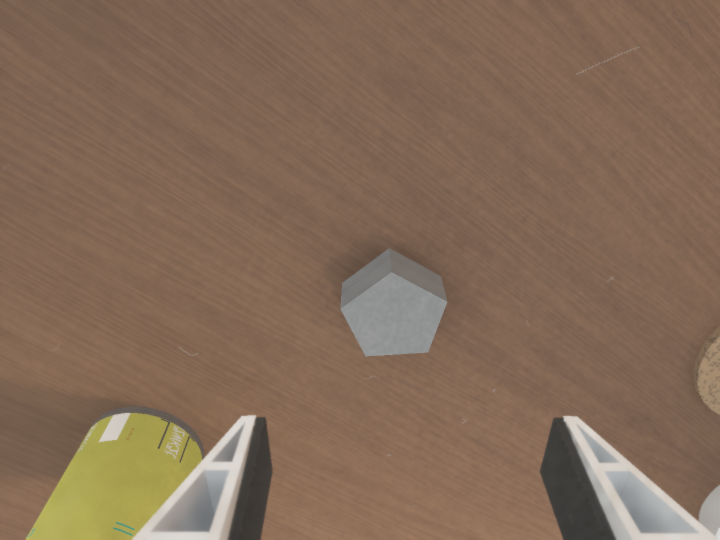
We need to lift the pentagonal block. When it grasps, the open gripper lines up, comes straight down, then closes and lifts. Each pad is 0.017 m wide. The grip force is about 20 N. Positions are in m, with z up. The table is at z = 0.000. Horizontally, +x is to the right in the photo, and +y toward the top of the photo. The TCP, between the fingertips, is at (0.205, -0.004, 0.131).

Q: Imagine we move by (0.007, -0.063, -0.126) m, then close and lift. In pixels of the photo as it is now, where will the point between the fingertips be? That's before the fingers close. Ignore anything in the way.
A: (396, 328)

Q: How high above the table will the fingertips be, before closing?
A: 0.005 m

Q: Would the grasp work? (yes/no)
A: yes

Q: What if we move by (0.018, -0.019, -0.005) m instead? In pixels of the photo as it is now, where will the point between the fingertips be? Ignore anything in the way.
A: (473, 481)

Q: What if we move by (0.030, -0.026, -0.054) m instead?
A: (482, 371)
